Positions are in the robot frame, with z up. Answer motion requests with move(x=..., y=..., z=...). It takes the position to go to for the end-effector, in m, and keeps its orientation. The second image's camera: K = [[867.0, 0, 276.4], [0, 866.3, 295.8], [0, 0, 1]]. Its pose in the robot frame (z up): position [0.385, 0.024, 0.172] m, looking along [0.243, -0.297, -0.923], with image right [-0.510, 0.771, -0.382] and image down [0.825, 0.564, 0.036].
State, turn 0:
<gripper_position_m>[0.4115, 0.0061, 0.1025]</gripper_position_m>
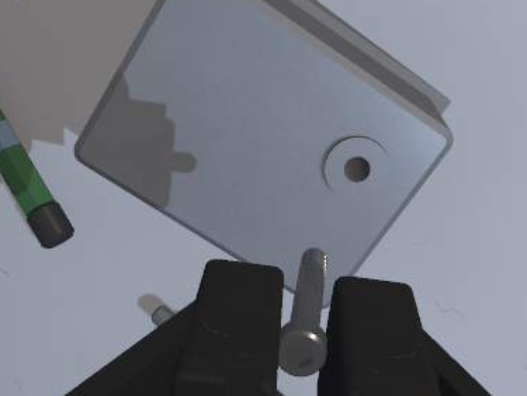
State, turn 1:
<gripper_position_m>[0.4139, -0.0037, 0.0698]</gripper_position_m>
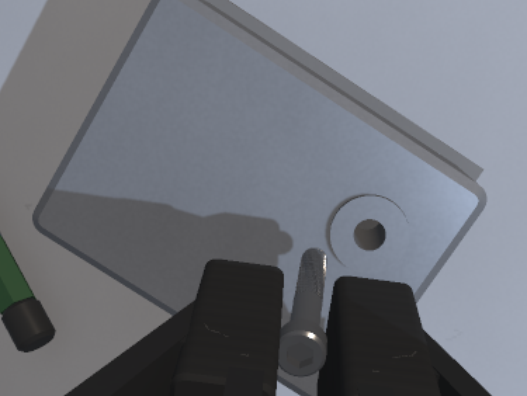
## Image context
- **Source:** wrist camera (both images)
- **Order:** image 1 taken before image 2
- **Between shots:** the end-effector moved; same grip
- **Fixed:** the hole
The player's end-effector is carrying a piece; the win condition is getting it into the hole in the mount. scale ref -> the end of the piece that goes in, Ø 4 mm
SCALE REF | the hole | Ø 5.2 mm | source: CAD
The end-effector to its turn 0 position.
move(x=0.4115, y=0.0061, z=0.1025)
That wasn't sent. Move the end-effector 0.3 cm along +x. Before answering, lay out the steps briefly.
Now at [0.4139, -0.0037, 0.0698]
Move by [0.0030, 0.0000, 0.0000]
x: 0.4139 + 0.0030 = 0.4169
y: -0.0037 + 0.0000 = -0.0037
z: 0.0698 + 0.0000 = 0.0698
=> move(x=0.4169, y=-0.0037, z=0.0698)
